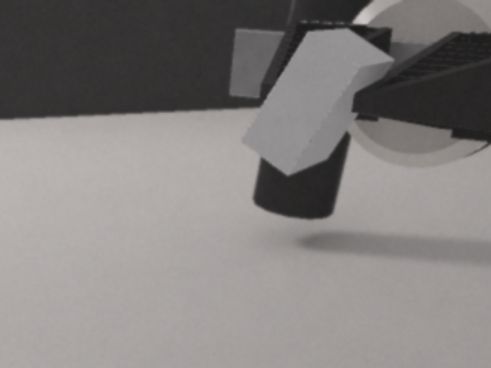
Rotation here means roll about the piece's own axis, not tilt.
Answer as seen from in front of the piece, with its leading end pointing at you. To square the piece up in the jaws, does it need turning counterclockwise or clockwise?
counterclockwise
